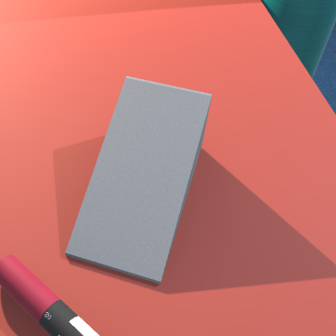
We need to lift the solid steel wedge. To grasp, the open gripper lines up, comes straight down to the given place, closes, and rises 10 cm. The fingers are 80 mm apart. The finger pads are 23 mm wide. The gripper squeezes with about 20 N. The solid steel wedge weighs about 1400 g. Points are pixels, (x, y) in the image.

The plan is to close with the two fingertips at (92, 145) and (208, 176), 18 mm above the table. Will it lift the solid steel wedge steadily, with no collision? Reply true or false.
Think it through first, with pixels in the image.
Way in: clear.
The fingers overlap it by 21 mm from their tips.
Width at the pads: 58 mm
Once gripped, the pads press on it head-on.
Weight: about 1400 g
Center of mass: (148, 160), 0 mm horizontally from the middle of where it's gripped
The pads can hold that.
Answer: true
